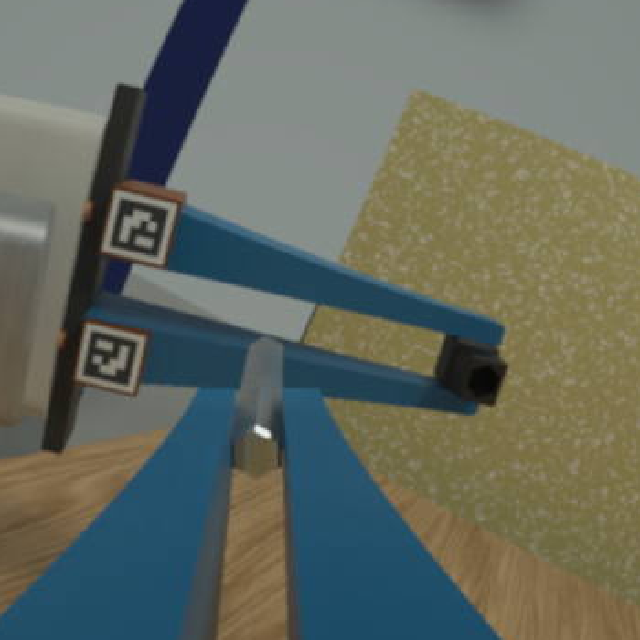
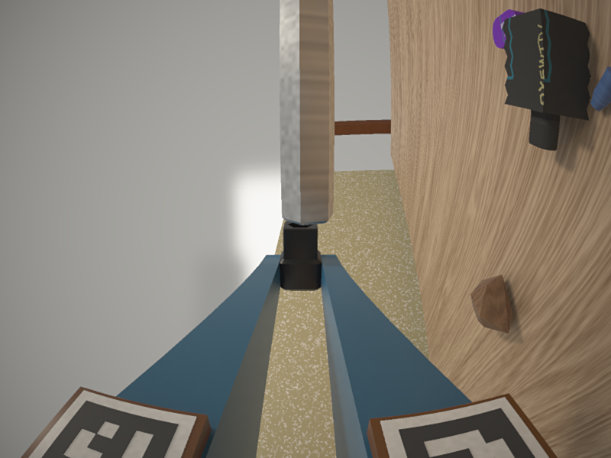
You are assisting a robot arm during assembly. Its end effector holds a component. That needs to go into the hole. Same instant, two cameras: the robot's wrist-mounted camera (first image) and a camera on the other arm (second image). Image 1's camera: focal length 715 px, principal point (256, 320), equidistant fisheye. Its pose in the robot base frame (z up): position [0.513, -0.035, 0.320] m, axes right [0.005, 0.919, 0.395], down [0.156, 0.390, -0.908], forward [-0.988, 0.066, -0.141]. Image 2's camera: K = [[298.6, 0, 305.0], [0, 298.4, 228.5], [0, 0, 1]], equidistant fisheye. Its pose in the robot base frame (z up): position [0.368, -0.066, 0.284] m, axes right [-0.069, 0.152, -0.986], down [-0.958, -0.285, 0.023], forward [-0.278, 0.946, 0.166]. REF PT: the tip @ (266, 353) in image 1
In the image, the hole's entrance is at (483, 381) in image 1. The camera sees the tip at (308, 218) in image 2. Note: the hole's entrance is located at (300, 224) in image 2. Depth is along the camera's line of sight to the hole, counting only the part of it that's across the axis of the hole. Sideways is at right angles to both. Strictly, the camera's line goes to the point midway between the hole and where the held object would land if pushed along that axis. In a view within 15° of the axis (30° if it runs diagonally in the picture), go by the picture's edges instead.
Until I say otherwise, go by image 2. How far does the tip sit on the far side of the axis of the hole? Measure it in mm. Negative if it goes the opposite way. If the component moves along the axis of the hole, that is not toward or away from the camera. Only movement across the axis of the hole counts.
-57.5
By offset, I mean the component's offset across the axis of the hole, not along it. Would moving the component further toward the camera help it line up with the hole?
No
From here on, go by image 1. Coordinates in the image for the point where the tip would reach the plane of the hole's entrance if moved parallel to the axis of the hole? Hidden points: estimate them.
(266, 335)
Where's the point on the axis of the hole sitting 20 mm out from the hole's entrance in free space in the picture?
(506, 407)
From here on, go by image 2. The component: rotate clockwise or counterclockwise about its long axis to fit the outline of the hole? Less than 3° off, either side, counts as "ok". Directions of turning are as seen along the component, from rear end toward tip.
clockwise
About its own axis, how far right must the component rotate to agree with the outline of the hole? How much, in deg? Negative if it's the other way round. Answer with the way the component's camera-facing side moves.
-15
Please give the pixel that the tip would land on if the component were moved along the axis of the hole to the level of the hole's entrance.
(307, 310)
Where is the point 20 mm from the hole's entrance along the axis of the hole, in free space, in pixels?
(300, 169)
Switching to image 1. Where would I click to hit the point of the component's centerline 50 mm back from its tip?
(258, 434)
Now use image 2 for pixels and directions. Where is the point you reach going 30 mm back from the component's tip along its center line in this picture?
(307, 32)
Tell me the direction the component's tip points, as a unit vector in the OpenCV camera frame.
[0.00, 0.95, 0.31]
